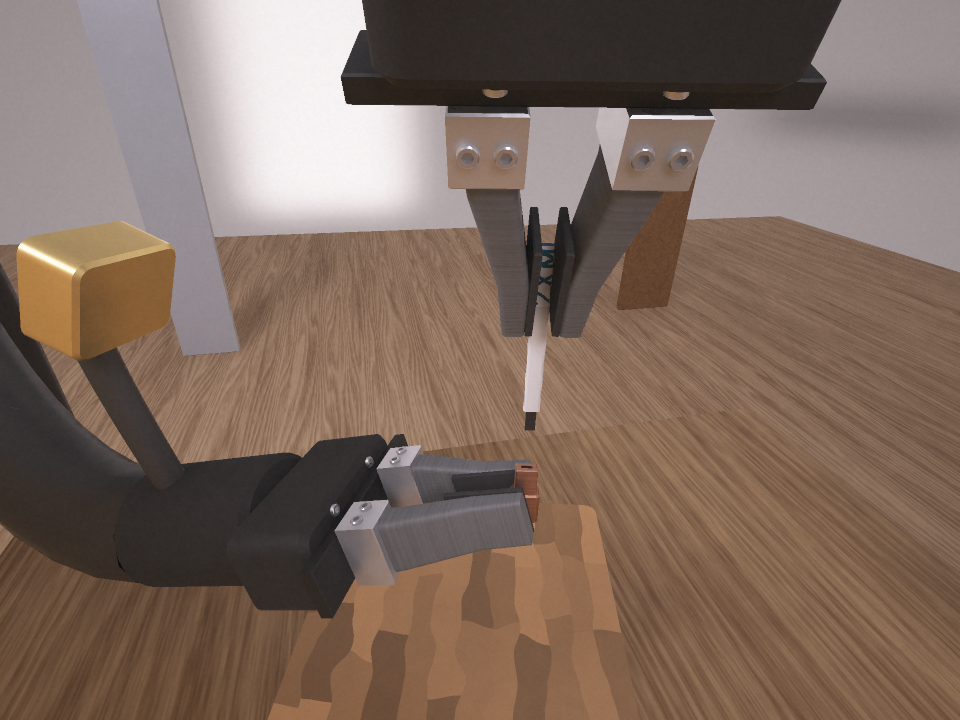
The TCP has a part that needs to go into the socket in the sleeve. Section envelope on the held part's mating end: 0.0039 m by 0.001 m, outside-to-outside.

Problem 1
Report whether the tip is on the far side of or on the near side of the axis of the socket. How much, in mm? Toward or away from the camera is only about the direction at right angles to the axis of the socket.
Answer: 0 mm
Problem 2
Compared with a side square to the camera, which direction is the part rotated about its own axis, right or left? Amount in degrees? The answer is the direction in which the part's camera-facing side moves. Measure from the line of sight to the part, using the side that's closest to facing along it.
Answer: Unclear from this view: somewhere between 5° left and 38° right. A closer look or another angle would help.
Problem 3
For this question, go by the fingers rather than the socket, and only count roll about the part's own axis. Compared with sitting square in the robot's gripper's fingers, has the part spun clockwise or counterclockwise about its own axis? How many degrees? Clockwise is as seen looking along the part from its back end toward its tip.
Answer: Hard to tell from this view: somewhere between 26° clockwise and 17° counterclockwise. A closer look or another angle would help.
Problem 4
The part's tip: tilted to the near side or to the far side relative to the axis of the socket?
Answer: far side
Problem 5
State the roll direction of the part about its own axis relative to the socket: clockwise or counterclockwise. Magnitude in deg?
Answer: Hard to tell from this view: probably between 17° clockwise and 26° counterclockwise. A closer look or another angle would help.
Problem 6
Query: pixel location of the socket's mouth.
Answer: (526,466)
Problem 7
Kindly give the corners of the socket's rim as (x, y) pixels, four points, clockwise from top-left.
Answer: (521,465), (532,466), (532,468), (521,467)
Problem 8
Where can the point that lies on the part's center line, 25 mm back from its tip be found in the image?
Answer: (534,376)
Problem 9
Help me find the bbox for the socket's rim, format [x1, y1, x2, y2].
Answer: [521, 465, 532, 468]
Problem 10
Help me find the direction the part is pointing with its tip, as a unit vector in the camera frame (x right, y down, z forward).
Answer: [-0.01, 0.83, 0.55]
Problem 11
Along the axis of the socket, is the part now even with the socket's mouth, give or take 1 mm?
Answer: no
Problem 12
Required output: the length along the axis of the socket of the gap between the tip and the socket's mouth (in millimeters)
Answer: 17 mm
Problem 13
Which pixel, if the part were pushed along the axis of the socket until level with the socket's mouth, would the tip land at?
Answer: (526,466)
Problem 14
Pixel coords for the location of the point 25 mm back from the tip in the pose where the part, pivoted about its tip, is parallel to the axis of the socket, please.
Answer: (534,369)
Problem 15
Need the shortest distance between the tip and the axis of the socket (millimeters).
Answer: 0 mm
